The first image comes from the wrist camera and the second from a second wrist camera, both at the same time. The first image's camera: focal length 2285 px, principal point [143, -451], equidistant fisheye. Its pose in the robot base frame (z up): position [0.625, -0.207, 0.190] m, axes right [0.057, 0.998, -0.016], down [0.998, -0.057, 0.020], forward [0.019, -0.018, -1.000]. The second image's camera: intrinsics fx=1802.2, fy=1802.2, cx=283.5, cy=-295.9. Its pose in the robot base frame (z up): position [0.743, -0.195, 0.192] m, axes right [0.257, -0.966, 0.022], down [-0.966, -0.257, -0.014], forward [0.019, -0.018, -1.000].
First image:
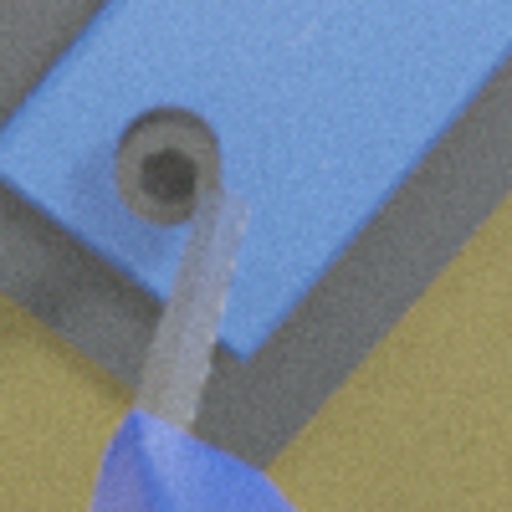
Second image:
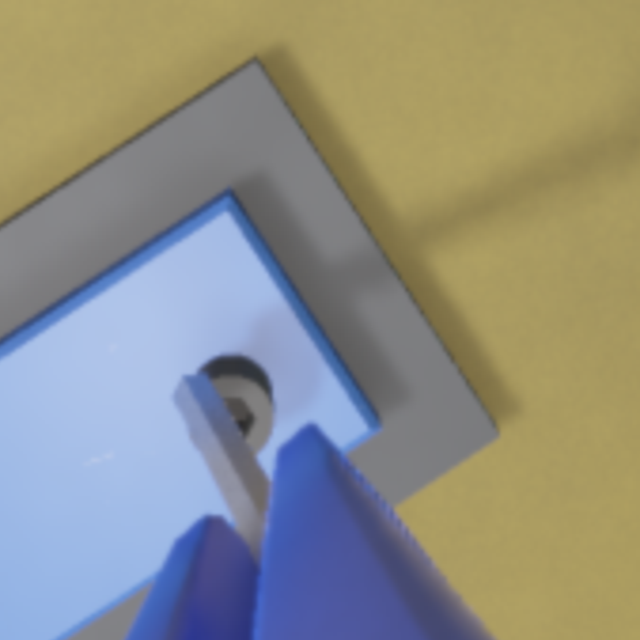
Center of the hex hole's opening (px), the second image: [230, 420]

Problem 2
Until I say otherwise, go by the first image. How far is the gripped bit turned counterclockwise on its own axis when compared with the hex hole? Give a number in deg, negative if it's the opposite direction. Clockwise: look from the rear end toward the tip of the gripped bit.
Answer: 0
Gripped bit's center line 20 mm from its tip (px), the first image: [188, 330]

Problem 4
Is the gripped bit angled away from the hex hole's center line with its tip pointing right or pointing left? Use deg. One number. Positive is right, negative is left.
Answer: 8

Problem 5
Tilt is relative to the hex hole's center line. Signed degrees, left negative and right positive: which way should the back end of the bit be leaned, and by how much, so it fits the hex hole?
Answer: +8°
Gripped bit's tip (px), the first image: [223, 209]
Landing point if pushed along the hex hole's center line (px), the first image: [223, 201]

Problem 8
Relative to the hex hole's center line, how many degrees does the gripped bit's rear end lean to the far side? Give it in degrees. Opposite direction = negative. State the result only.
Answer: 8
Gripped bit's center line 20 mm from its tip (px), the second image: [229, 457]
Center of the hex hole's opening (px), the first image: [168, 176]
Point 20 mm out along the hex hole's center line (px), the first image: [166, 257]
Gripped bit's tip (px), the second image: [194, 394]
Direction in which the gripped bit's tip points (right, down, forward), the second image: [-0.20, 0.10, 0.97]
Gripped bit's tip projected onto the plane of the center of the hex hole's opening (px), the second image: [194, 386]
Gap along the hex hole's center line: 2.2 mm

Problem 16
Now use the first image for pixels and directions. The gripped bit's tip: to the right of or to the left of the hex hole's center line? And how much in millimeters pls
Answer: 4.3 mm right

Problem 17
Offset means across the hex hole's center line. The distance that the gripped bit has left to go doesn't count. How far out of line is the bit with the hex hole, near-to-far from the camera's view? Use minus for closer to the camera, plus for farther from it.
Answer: +2.2 mm
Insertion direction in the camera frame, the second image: [-0.02, 0.01, 1.00]

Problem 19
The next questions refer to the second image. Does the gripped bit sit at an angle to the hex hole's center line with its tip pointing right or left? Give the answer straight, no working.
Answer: Left

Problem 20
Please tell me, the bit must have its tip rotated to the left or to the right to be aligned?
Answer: To the right.

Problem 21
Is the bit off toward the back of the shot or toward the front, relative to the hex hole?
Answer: Toward the front
